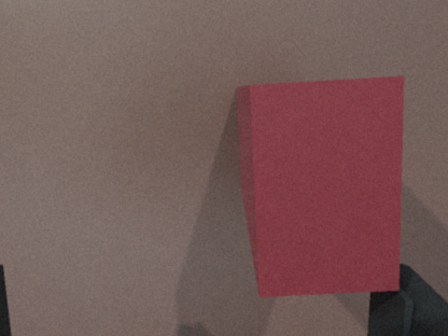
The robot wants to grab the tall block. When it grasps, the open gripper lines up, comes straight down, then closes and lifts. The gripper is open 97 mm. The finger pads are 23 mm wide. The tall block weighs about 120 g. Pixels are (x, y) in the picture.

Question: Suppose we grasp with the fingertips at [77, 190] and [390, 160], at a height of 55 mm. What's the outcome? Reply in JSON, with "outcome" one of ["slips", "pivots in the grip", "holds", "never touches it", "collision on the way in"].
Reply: {"outcome": "holds"}
